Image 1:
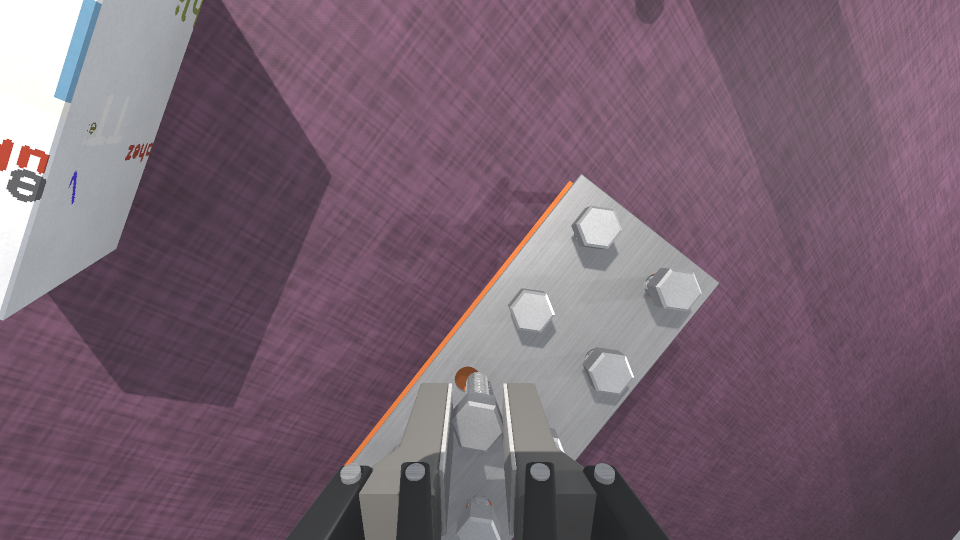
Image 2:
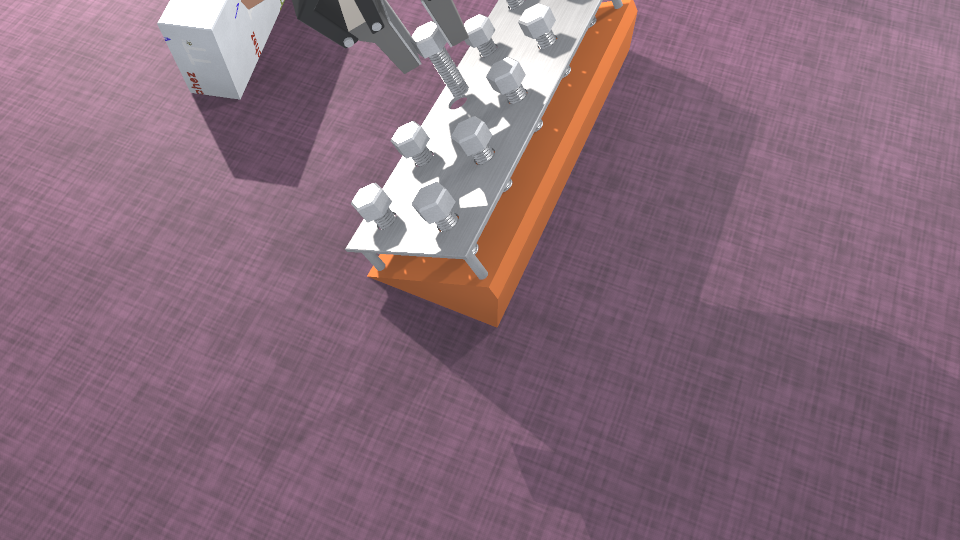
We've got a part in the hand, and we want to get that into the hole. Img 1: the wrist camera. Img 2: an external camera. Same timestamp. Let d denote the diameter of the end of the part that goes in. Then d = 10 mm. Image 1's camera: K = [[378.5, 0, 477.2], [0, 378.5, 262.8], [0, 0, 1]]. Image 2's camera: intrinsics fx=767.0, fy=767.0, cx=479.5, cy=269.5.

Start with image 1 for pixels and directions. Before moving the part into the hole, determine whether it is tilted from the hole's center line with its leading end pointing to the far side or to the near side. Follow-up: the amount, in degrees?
near side, 1.4°
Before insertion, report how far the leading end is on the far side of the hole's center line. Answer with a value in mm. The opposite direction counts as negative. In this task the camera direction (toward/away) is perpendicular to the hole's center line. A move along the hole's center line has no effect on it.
-0.4
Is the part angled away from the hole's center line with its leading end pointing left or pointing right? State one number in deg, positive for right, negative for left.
-0.9
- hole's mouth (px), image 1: (467, 379)
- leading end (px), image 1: (477, 382)
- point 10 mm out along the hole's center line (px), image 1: (466, 387)
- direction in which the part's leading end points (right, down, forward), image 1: [0.00, -0.05, 1.00]
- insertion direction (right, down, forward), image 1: [0.01, -0.02, 1.00]
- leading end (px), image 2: (460, 91)
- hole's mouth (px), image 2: (457, 102)
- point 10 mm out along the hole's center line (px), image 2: (448, 87)
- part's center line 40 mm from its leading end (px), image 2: (424, 31)
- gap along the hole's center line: 4.4 mm
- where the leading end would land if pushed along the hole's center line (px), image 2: (464, 97)
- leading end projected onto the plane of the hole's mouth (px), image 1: (477, 379)
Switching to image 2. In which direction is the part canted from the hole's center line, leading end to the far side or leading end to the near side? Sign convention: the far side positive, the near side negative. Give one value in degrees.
1.6
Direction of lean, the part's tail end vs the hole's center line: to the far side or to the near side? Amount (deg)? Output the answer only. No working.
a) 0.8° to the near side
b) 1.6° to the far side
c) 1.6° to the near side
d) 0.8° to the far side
c
